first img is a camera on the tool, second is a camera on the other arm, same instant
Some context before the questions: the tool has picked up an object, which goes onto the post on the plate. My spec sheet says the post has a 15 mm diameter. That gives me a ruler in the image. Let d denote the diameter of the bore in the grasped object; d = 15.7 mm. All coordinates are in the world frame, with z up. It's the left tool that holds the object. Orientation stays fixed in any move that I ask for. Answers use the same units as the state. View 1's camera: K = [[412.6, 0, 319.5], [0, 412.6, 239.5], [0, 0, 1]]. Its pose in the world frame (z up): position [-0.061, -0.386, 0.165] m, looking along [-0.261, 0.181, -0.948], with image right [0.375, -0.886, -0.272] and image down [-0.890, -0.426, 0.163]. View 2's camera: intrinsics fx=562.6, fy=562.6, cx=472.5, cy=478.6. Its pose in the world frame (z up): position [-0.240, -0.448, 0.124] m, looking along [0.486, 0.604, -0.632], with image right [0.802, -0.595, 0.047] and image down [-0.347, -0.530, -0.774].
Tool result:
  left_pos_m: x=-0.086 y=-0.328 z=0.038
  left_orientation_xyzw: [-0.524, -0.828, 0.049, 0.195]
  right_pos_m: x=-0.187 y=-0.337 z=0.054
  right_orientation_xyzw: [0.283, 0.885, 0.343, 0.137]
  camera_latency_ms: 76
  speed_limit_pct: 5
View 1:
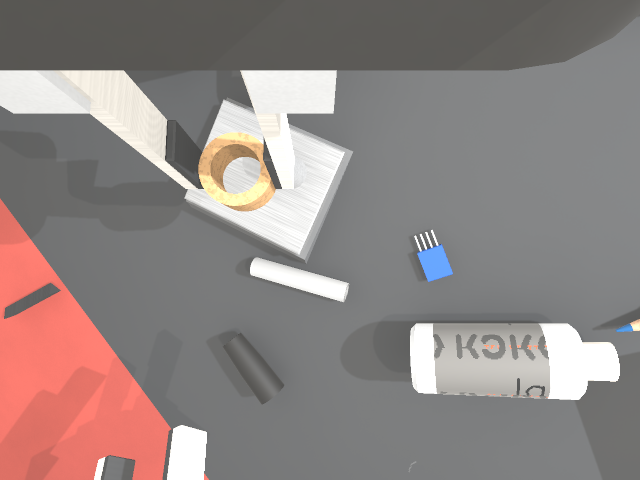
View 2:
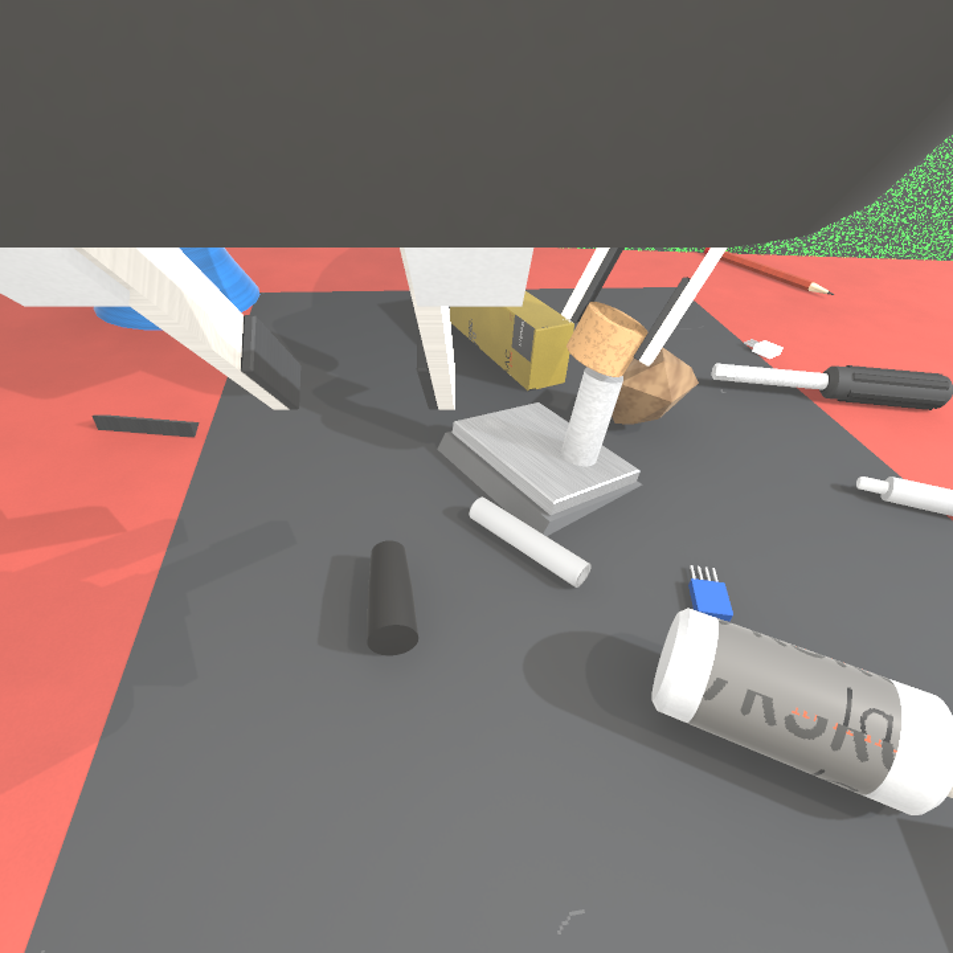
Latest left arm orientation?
[-0.524, -0.828, 0.049, 0.195]
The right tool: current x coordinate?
-0.187 m
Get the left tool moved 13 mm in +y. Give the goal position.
x=-0.086 y=-0.315 z=0.038
